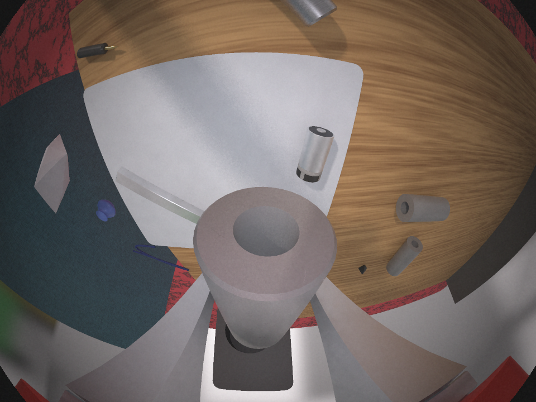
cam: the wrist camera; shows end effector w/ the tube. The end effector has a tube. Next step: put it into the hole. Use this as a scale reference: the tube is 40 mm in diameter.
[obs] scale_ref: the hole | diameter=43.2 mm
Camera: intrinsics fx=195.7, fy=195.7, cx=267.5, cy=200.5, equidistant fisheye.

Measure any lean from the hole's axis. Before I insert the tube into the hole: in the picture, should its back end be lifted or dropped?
Dropped

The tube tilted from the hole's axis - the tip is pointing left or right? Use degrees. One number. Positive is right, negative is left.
-3

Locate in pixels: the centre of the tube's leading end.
[257, 321]

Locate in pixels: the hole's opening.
[249, 330]

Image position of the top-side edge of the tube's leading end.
[258, 295]

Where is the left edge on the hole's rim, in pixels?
[225, 328]

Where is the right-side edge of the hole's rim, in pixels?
[274, 330]

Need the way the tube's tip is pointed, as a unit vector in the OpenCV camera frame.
[-0.07, 0.76, 0.65]

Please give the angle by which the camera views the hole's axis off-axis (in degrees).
10°

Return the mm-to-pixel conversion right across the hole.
1.2

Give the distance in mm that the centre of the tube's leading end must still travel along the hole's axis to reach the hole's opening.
Hard to tell when looking along the axis: probably 31 to 50 mm. A look from the side would help.

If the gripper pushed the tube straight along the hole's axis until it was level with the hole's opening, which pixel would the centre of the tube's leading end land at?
[259, 330]
